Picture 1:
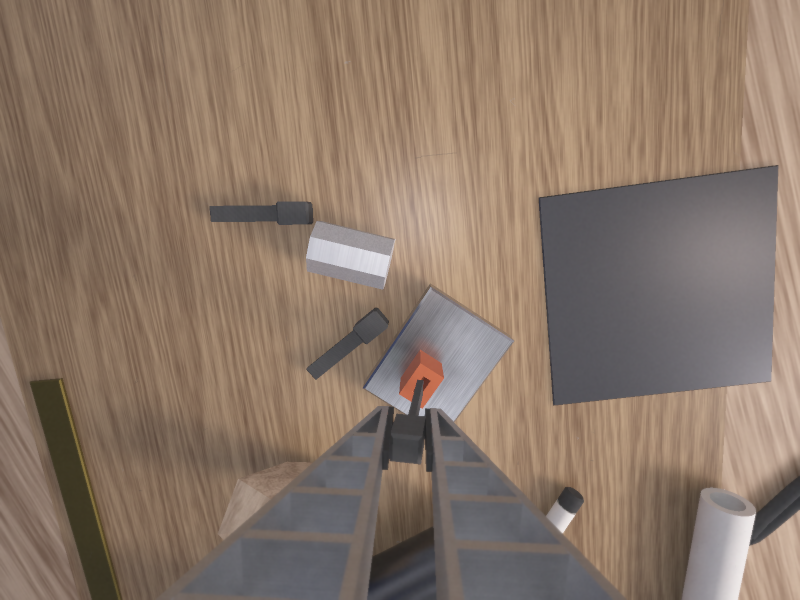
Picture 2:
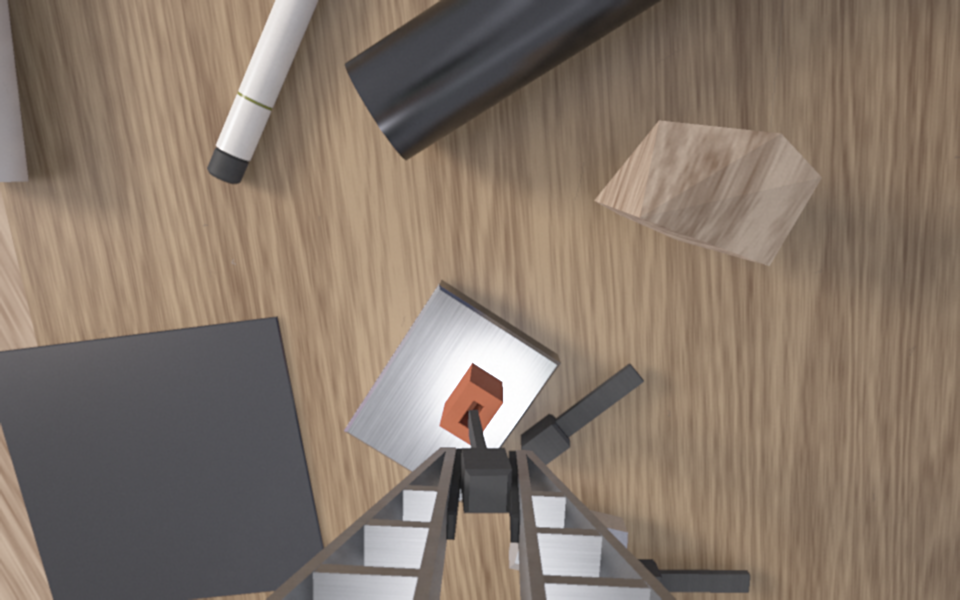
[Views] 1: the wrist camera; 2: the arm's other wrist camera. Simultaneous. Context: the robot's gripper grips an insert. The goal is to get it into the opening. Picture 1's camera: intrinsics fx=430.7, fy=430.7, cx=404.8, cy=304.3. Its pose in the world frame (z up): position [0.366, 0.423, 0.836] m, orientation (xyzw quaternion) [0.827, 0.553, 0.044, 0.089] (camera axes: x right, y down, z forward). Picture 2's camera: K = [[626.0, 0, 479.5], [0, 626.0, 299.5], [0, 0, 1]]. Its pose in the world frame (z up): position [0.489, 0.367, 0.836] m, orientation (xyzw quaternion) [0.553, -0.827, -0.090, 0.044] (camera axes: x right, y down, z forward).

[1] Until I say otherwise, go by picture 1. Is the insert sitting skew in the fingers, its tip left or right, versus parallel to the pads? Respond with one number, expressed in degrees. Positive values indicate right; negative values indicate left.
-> +6
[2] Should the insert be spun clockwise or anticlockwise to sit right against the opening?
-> clockwise
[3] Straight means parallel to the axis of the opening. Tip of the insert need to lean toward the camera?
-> No
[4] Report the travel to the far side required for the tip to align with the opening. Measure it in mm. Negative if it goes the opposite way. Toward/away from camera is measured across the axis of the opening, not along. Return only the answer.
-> +1
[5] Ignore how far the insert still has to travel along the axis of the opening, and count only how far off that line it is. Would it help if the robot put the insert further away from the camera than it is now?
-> Yes
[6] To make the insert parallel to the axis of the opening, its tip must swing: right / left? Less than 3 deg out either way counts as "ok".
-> left
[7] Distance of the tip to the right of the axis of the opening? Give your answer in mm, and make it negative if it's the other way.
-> -1
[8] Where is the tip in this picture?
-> [420, 387]
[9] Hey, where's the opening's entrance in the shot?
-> [421, 386]
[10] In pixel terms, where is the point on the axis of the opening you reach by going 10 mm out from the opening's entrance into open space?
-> [421, 396]
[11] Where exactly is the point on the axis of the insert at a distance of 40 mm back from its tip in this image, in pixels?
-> [407, 442]
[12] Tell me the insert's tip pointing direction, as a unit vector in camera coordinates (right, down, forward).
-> [0.13, -0.25, 0.96]
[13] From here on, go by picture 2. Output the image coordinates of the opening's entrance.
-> [471, 414]
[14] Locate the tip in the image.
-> [473, 421]
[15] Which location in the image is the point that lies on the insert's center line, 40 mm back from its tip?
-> [486, 484]
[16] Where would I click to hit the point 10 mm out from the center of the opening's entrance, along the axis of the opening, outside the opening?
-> [469, 428]
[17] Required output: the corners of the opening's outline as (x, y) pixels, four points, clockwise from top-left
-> [473, 400], [484, 406], [468, 429], [458, 422]
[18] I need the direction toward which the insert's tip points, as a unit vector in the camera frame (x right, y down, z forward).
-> [-0.08, -0.14, 0.99]
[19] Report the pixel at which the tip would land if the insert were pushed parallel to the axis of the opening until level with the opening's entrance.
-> [473, 417]
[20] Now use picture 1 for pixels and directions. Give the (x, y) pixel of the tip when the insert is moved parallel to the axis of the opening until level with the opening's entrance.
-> [420, 384]
